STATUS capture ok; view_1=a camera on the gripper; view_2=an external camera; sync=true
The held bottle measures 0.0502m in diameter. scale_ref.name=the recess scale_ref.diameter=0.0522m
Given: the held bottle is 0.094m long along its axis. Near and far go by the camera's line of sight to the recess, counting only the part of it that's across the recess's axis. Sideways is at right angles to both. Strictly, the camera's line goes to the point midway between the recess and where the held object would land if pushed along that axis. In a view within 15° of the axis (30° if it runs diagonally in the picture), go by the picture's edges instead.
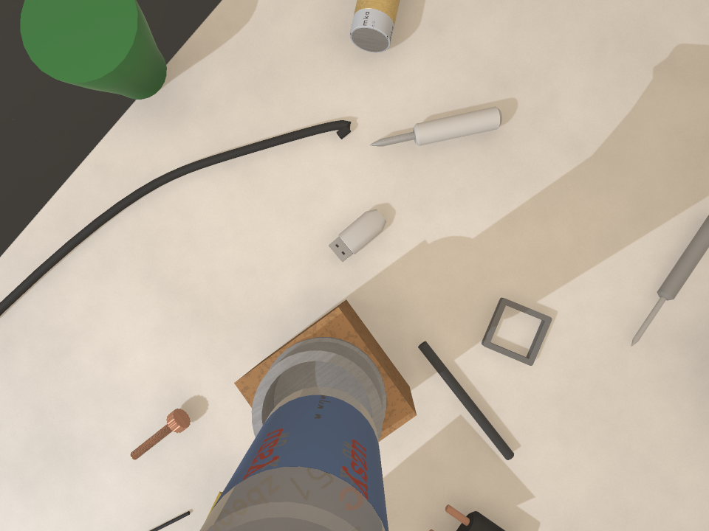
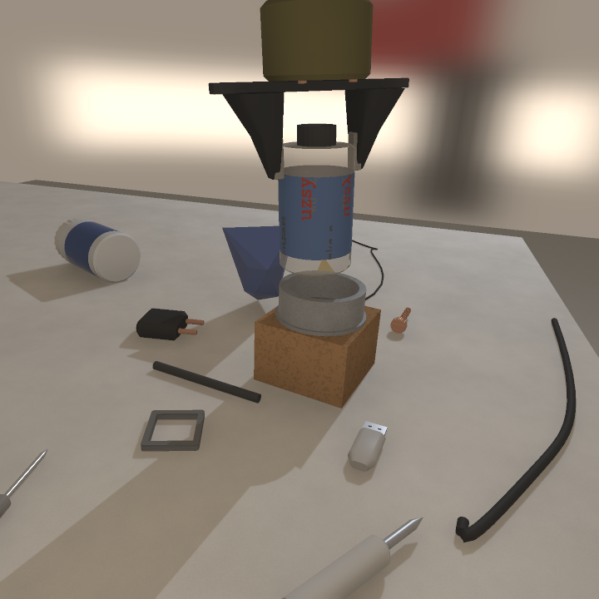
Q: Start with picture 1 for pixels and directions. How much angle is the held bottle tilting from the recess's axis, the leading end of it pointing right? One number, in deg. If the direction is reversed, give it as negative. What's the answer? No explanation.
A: -3.0

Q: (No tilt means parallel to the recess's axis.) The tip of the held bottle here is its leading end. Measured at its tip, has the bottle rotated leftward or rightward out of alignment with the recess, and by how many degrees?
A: Leftward, 3.0°

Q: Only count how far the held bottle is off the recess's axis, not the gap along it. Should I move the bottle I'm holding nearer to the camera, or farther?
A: I should move it nearer.

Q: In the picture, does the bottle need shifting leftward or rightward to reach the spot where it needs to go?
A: It needs shifting leftward.

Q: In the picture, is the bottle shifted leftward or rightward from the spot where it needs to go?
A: It's shifted rightward.
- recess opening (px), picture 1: [316, 416]
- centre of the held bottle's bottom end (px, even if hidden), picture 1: [320, 443]
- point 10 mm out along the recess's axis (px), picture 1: [312, 425]
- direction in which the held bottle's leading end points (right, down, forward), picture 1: [0.00, 0.00, 1.00]
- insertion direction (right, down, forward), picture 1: [0.06, 0.01, 1.00]
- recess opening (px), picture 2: [322, 285]
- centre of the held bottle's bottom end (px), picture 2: [315, 264]
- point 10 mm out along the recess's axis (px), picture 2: [323, 272]
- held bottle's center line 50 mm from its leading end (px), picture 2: [316, 194]
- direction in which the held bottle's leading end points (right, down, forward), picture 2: [0.00, 0.92, 0.40]
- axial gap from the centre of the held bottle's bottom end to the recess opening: 14 mm
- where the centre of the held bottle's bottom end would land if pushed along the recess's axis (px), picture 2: [314, 283]
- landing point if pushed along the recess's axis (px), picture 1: [324, 429]
